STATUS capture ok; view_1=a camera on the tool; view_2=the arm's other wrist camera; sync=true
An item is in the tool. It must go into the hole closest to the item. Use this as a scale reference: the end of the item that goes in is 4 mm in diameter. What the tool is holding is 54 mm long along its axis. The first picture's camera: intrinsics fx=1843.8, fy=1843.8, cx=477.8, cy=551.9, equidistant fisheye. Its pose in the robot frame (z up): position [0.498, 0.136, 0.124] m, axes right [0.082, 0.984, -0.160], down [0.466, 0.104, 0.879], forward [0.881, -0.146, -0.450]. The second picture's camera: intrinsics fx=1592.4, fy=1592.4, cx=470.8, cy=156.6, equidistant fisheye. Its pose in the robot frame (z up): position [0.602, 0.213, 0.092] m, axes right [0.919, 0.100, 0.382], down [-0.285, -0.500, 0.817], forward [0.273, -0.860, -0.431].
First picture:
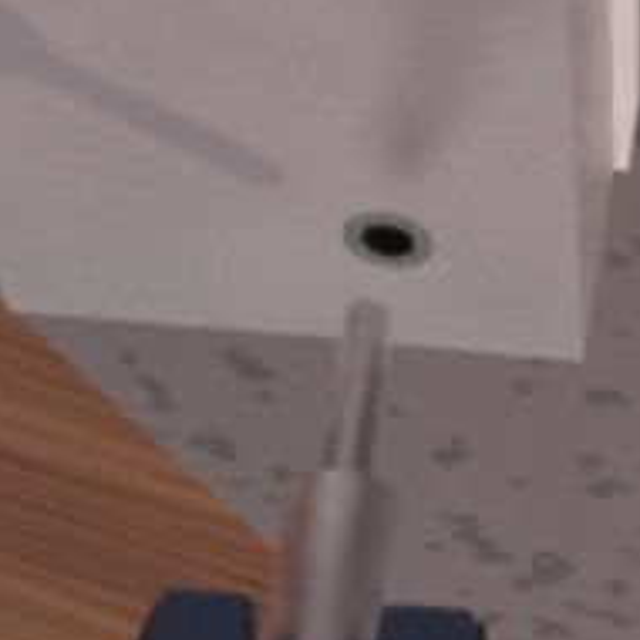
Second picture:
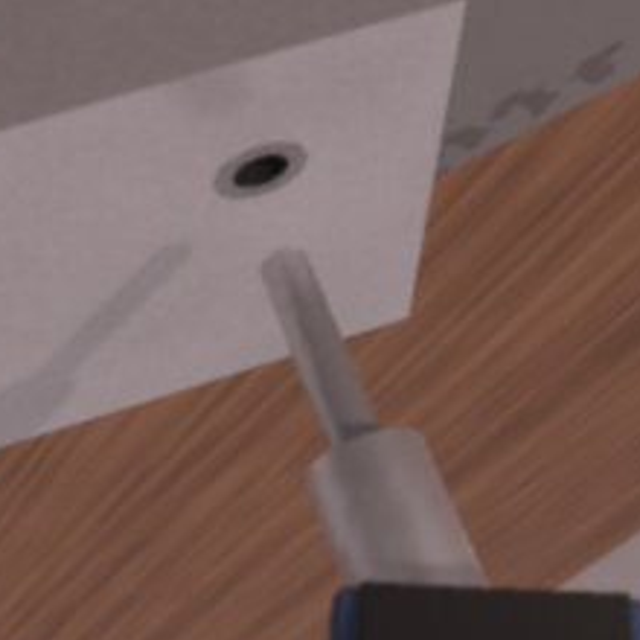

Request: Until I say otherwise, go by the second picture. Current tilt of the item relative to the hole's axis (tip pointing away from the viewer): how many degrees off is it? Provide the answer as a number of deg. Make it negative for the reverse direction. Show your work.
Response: Tip at (281, 257)
20 mm back along its center line: (374, 484)
If it were straight, that would be at (375, 492)
The difference has a component of 6.4 px toward the viewer
At about 3.84 px/mm, that's 6.4 / 3.84 = 1.7 mm
Its rear end leans asin(1.7 / 20) = 5° that way, so its tip points away from the viewer
=> 5
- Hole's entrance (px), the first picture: (387, 240)
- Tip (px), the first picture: (369, 308)
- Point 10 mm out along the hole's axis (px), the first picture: (364, 337)
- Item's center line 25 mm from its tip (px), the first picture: (333, 581)
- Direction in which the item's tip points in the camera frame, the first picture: [0.08, -0.88, 0.46]
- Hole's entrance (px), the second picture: (260, 170)
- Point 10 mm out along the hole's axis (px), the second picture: (303, 278)
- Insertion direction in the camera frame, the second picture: [-0.38, -0.82, 0.43]
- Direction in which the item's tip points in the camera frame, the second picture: [-0.38, -0.77, 0.50]
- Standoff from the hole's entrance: 7.8 mm
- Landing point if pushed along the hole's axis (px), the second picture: (248, 174)
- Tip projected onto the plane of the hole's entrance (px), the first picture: (386, 233)
